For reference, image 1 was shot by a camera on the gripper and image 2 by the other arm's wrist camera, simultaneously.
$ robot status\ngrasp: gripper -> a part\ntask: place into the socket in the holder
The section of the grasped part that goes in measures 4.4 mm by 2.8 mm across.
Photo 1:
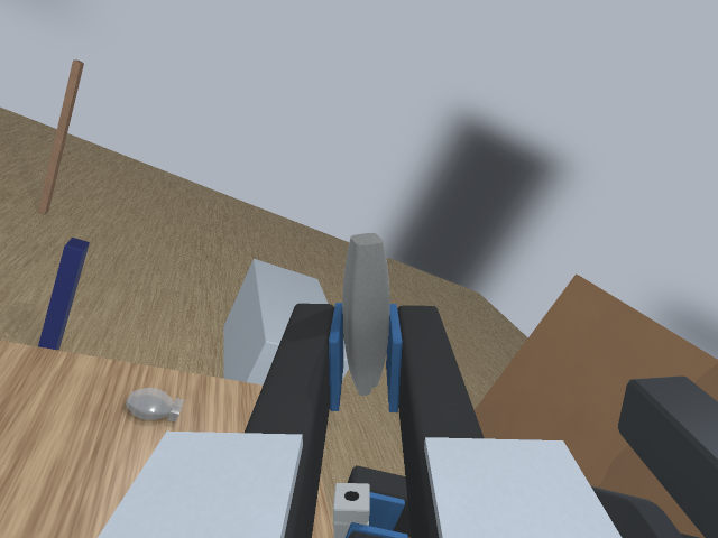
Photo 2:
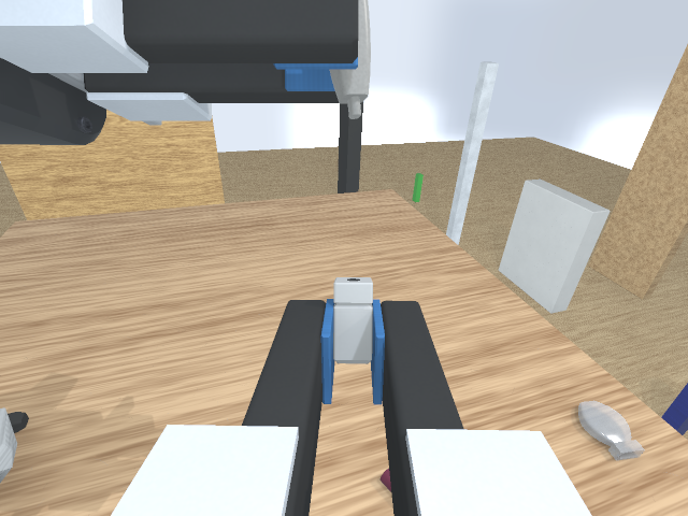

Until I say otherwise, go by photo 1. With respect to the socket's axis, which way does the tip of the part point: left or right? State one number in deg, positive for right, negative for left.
0
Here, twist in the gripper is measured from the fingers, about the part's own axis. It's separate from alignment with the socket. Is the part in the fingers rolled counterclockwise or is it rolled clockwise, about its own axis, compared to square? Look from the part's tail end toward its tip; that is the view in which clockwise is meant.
Counterclockwise
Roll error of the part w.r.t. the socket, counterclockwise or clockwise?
Counterclockwise
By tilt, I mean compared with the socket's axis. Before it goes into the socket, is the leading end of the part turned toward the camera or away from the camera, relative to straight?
away
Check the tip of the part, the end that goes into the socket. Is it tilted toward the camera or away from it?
Away from it
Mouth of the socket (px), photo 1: [351, 495]
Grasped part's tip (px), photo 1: [364, 392]
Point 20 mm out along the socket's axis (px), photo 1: [352, 453]
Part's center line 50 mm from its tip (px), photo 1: [366, 248]
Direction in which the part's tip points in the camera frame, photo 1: [0.00, 0.88, 0.48]
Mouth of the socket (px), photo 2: [353, 279]
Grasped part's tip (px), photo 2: [355, 116]
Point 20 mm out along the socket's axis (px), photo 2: [354, 212]
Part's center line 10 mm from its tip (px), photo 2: [351, 79]
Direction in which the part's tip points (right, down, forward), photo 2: [0.11, 0.99, 0.09]
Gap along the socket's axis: 46 mm
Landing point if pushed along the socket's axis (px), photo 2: [353, 281]
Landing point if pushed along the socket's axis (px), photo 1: [362, 495]
